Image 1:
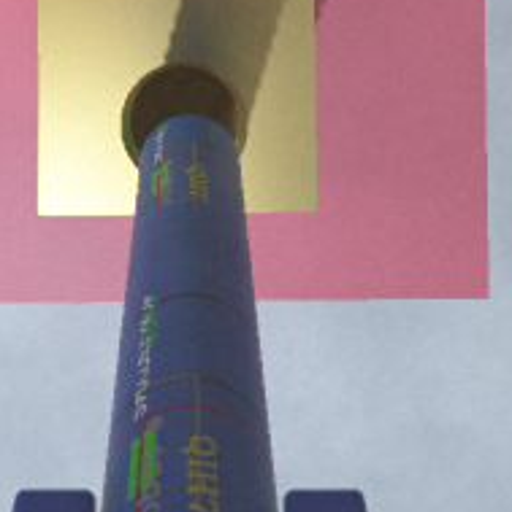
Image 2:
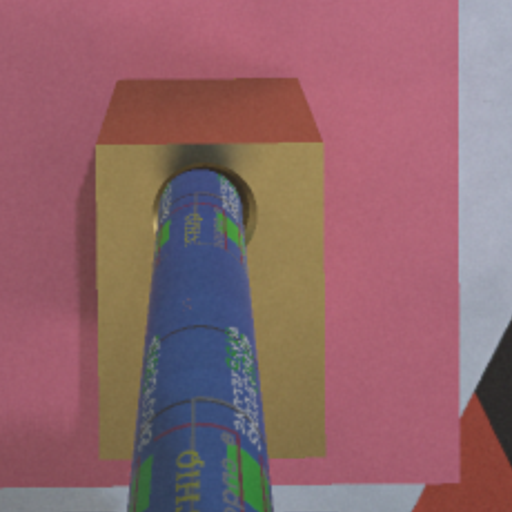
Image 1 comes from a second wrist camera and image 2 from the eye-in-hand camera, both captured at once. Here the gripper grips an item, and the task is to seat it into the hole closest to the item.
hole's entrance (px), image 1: (184, 125)
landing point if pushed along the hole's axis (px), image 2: (200, 196)
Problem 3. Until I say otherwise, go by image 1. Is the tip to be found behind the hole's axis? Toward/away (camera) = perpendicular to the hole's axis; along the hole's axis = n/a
yes
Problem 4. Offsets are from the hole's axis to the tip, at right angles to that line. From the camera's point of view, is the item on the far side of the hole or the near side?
The far side
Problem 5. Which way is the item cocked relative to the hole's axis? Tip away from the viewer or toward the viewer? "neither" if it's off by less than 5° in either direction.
neither
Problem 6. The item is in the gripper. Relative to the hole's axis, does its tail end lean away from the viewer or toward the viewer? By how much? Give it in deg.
toward, 1°
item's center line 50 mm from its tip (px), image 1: (189, 341)
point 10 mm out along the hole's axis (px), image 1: (183, 150)
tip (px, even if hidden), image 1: (189, 161)
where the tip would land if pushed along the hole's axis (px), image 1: (189, 148)
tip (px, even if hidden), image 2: (200, 206)
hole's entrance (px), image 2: (204, 214)
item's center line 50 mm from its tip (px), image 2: (200, 361)
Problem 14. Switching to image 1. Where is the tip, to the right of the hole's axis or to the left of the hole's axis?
right
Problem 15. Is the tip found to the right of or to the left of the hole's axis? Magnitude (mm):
right, 1.3 mm
